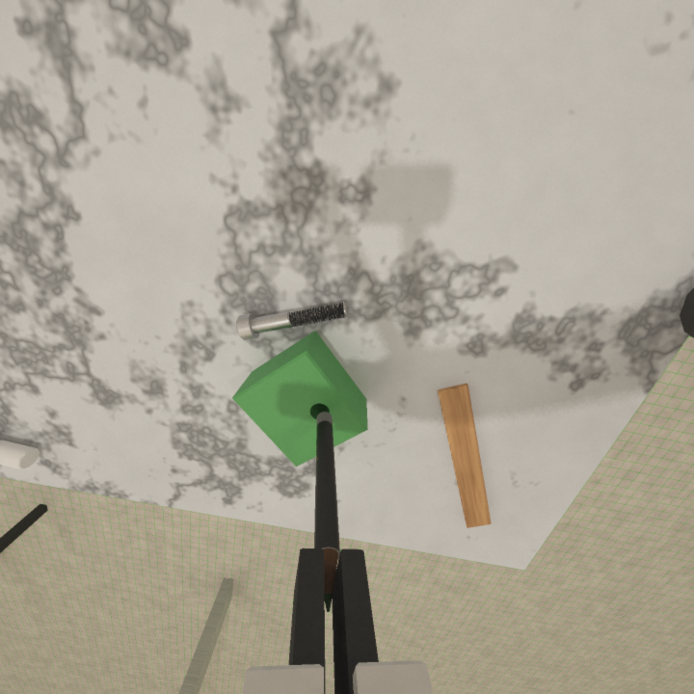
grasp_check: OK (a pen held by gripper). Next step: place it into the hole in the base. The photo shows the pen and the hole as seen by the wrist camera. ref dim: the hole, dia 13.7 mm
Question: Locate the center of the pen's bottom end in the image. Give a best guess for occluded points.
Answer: (324, 417)
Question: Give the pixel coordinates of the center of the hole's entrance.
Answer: (319, 411)
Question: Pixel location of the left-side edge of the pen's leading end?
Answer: (318, 416)
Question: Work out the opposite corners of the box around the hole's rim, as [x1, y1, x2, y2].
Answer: [309, 403, 329, 420]
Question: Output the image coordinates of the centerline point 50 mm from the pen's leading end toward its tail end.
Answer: (325, 476)
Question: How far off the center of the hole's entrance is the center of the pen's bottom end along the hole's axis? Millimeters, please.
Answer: 5.5 mm
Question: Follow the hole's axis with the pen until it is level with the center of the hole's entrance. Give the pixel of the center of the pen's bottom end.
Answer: (325, 412)
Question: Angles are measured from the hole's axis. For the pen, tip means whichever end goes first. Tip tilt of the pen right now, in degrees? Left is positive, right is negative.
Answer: +7°
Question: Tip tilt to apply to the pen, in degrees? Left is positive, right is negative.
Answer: -7°
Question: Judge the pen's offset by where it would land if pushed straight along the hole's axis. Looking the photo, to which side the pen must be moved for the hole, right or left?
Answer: Left
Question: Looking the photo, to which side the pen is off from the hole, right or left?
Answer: Right
